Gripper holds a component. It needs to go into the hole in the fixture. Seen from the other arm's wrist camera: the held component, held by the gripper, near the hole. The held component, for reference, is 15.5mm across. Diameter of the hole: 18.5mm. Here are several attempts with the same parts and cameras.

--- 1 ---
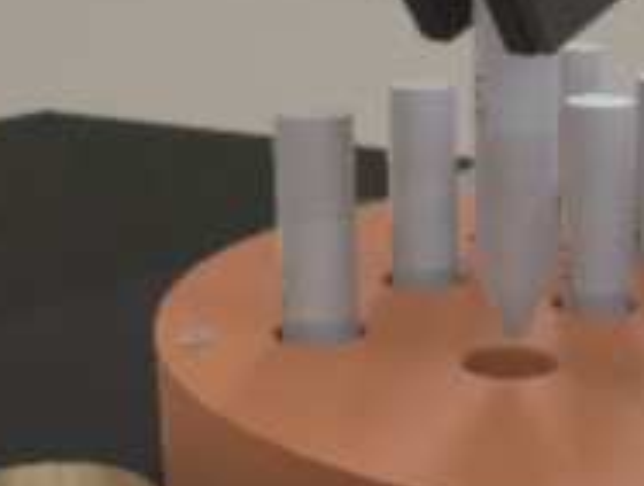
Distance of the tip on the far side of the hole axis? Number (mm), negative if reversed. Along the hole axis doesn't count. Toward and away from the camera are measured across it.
-1
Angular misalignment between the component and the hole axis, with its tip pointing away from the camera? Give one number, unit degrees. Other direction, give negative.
-0.2
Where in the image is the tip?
[513, 336]
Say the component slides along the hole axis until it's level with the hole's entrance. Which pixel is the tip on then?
[513, 363]
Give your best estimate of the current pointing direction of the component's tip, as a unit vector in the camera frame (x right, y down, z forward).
[-0.03, 0.96, 0.28]

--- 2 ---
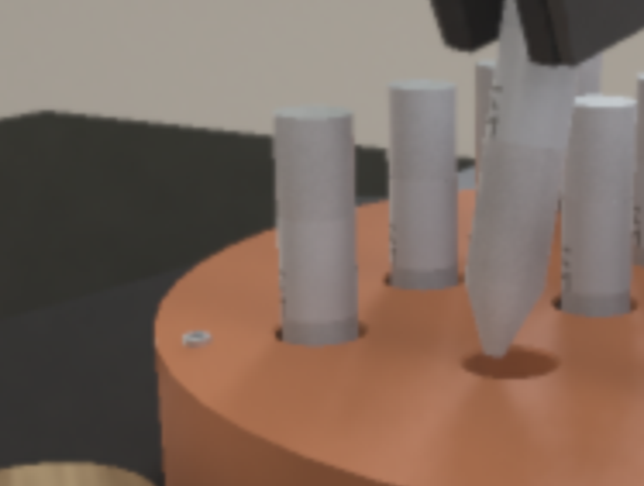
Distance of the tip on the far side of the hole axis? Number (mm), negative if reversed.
-3
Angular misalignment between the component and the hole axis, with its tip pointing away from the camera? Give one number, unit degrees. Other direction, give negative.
-7.0
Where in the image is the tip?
[493, 354]
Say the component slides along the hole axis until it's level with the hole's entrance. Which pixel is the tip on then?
[493, 366]
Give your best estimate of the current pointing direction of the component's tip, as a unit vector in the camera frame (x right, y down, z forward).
[-0.16, 0.97, 0.16]

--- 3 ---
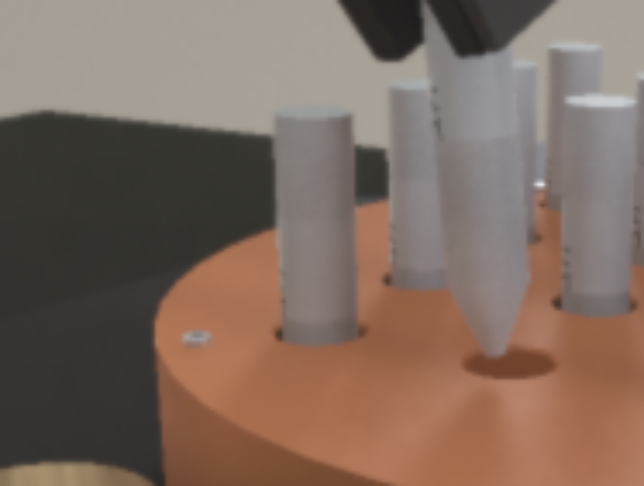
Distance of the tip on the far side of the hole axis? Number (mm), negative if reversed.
-8
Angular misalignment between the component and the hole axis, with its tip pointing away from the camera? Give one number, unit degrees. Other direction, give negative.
-5.8
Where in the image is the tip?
[494, 354]
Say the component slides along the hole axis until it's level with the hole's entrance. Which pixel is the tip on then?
[494, 374]
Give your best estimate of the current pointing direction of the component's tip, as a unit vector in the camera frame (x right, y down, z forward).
[0.07, 0.98, 0.19]
